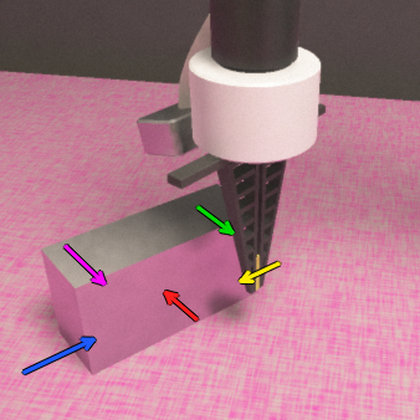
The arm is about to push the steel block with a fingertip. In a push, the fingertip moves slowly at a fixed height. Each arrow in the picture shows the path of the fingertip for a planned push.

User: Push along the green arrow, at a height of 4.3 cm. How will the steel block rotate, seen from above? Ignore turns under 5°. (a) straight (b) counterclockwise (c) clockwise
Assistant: c
